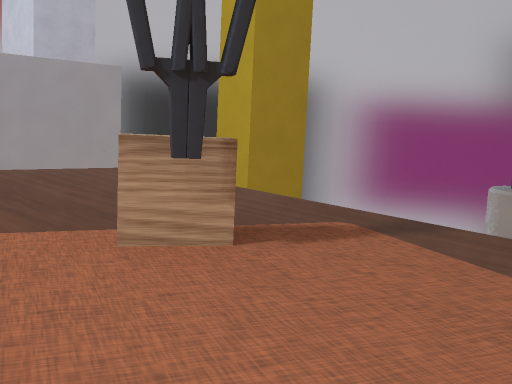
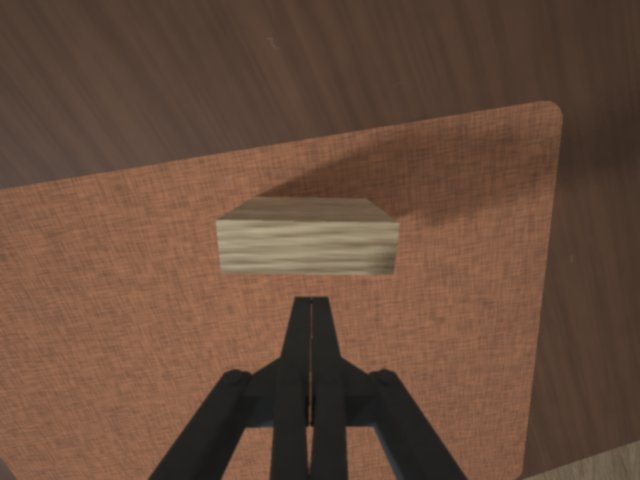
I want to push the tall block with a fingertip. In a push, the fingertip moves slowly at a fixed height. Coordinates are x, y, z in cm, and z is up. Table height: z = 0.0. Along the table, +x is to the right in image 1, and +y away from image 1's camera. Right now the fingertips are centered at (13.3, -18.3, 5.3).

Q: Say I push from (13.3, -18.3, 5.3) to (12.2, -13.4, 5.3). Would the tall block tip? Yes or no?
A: Yes
